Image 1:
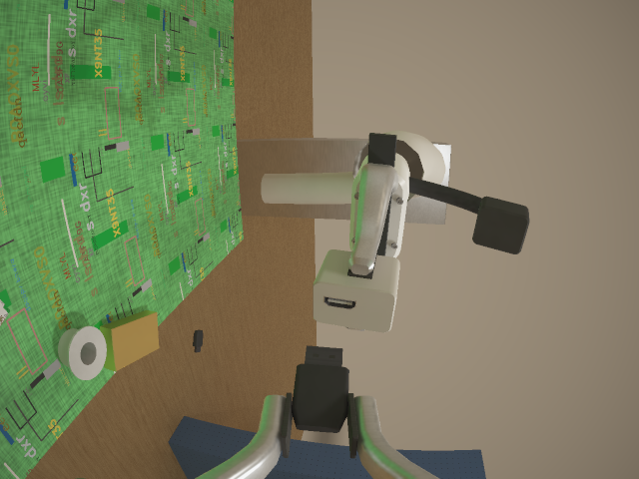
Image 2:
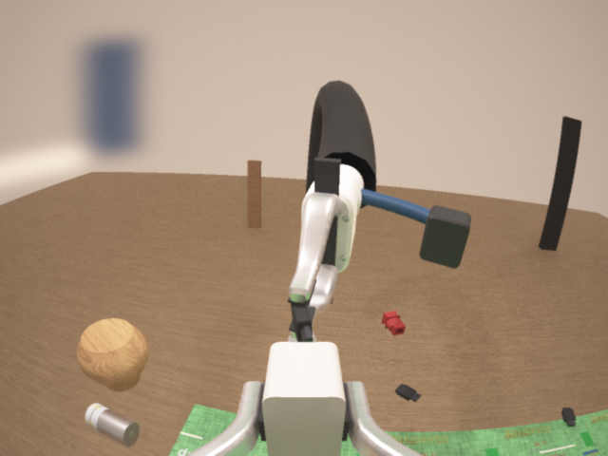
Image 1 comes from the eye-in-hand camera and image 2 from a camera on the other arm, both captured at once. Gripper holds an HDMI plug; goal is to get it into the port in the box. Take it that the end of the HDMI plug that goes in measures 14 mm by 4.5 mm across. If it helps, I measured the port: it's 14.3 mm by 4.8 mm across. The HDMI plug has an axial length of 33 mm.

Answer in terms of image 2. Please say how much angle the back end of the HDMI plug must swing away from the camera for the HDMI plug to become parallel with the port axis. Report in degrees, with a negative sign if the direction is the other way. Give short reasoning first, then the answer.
Tip at [308, 348]
30 mm back along its center line: [297, 309]
If it were straight, that would be at [308, 316]
The difference has a component of 8.2 px towards the camera
At about 1.55 px/mm, that's 8.2 / 1.55 = 5.3 mm
Its back end leans asin(5.3 / 30) = 10° that way, so its tip points away from the camera
Final answer: +10
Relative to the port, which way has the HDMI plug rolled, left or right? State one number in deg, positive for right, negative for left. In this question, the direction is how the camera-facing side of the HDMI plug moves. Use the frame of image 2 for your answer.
-4
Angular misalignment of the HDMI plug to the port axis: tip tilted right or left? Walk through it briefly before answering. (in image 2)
Tip at [308, 348]
30 mm back along its center line: [297, 309]
If it were straight, that would be at [308, 316]
The difference has a component of 10.2 px left
At about 1.82 px/mm, that's 10.2 / 1.82 = 5.6 mm
Its back end leans asin(5.6 / 30) = 11° that way, so its tip points right
Final answer: Right
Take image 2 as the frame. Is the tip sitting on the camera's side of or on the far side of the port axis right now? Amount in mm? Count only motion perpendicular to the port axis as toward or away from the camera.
0.0 mm
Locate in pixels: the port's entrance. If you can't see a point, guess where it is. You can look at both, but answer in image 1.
[339, 303]
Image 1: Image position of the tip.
[324, 349]
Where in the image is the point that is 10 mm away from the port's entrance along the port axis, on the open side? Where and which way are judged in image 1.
[335, 317]
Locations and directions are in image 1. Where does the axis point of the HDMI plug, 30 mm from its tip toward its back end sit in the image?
[318, 421]
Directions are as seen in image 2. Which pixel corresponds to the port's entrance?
[309, 390]
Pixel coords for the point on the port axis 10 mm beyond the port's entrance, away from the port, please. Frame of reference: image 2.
[309, 374]
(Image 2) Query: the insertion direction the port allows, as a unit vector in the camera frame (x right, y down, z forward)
[0.00, 0.27, -0.96]
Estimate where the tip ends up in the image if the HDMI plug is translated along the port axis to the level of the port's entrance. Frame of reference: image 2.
[309, 390]
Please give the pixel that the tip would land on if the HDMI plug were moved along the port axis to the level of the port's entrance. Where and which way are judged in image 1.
[339, 303]
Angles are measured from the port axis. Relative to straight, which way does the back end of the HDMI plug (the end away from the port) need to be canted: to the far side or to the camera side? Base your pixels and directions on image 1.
Camera side
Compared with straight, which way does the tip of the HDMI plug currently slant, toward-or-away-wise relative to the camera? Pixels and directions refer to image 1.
Toward the camera
